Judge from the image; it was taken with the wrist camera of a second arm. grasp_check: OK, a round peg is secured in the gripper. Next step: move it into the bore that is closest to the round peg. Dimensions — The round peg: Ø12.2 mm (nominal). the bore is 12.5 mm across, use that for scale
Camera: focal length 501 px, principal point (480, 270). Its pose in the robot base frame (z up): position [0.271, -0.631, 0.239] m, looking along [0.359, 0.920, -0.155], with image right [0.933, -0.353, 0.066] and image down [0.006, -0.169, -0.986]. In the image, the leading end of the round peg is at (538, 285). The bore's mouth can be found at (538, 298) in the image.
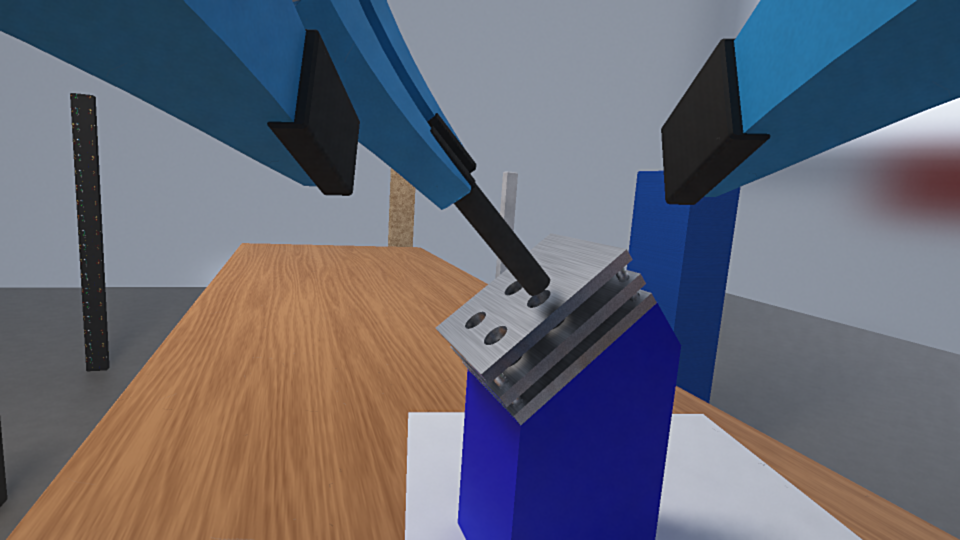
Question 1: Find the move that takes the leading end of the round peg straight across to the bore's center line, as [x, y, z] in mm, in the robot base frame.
[-1.9, 3.7, -1.6]
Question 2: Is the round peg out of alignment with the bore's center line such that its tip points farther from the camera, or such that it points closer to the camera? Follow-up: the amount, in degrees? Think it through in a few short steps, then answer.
Tip at (538, 285)
50 mm back along its center line: (472, 203)
If it were straight, that would be at (479, 195)
The difference has a component of 2.6 px closer to the camera
At about 0.57 px/mm, that's 2.6 / 0.57 = 4.6 mm
Its back end leans asin(4.6 / 50) = 5° that way, so its tip points farther from the camera
Answer: farther, 5°
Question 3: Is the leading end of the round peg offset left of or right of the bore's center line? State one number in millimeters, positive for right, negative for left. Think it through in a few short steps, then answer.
Tip at (538, 285), bore at (538, 298)
Gap along the axis ≈ 6.9 mm
Pushed straight in, it lands at (546, 297)
Its miss has a component of 7.3 px right
Scale that way ≈ 2.18 px/mm
Offset = 7.3 / 2.18 = 3.3 mm
Answer: 3.3
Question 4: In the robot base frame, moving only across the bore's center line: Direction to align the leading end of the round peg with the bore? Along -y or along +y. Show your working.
Move right ≈ -3.4 mm, along [0.75, -0.27, 0.61]
Move farther from the camera ≈ 2.9 mm, along [0.21, 0.96, 0.17]
y: -3.4 × -0.27 + 2.9 × 0.96 = 3.7 mm
Answer: +y
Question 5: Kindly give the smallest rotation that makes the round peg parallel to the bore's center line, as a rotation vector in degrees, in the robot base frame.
[-3, 6, -2]
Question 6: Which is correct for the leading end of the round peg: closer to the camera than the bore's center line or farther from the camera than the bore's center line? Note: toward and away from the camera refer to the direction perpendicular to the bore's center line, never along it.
closer
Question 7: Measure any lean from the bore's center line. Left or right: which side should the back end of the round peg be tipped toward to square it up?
Right
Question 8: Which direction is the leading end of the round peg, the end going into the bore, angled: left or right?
right
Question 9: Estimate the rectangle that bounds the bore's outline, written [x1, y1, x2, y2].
[527, 289, 550, 307]
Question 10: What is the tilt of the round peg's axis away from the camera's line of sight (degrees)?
59°
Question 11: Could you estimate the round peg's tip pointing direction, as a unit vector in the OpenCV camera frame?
[0.59, 0.69, 0.42]
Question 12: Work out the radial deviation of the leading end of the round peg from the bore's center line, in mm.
4.4 mm
